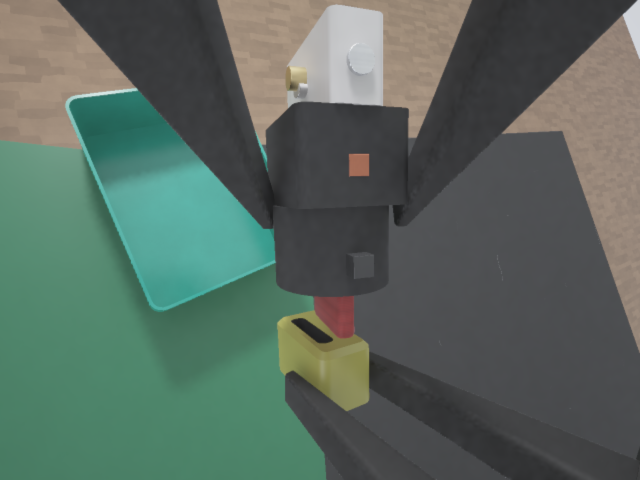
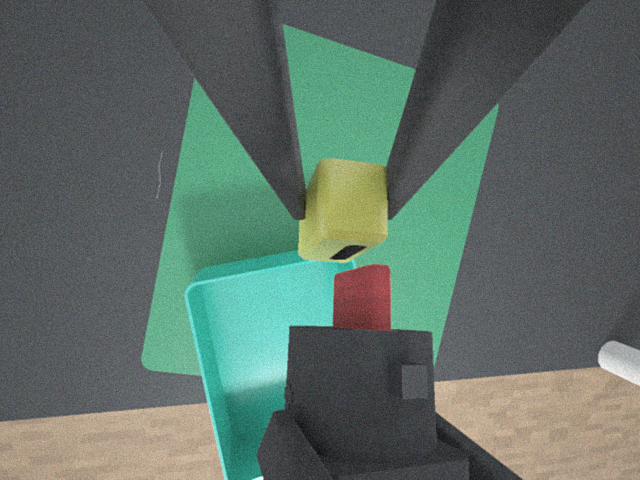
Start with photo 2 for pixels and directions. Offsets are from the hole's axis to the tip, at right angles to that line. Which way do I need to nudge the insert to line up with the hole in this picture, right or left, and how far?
Left, 4.7 mm
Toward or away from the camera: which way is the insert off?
Toward the camera
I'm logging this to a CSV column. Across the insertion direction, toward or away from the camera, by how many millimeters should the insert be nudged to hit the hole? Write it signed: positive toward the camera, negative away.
-18.1
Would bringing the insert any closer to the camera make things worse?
Yes
